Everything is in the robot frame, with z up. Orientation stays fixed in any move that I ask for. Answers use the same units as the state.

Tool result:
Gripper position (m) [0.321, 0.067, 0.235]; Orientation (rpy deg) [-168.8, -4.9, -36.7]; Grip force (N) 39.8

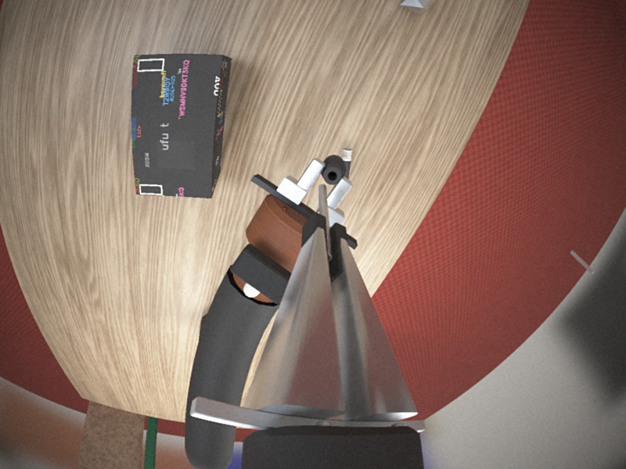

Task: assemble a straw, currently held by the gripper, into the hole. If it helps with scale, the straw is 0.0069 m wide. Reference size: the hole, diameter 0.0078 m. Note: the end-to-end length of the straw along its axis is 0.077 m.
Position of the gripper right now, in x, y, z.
[0.321, 0.067, 0.235]
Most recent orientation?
[-168.8, -4.9, -36.7]
